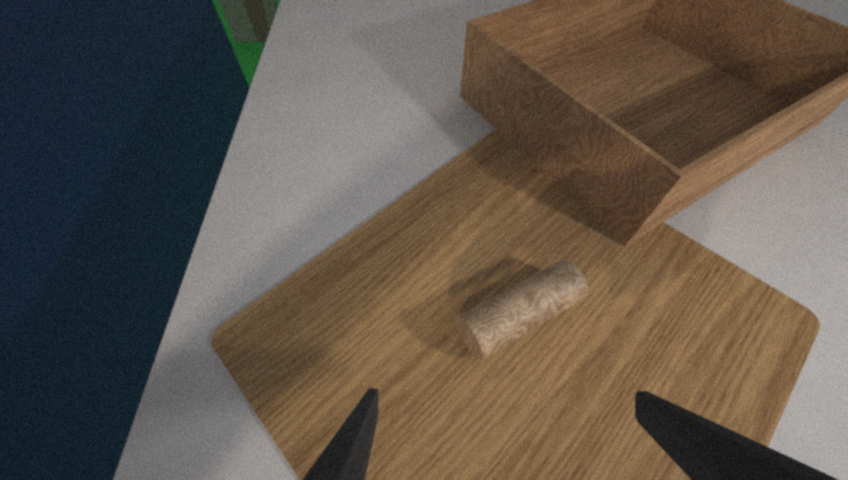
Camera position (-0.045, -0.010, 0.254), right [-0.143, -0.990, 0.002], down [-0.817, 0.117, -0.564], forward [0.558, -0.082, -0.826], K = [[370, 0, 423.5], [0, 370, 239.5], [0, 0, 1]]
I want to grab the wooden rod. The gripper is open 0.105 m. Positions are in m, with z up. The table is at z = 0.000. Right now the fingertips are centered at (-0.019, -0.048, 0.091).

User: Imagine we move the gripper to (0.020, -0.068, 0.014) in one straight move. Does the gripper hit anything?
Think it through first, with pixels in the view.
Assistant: Path of the gripper's tip: (506, 403) to (497, 358)
Height above the table: 0.091 m to 0.014 m
Nothing is in the way.
Answer: No
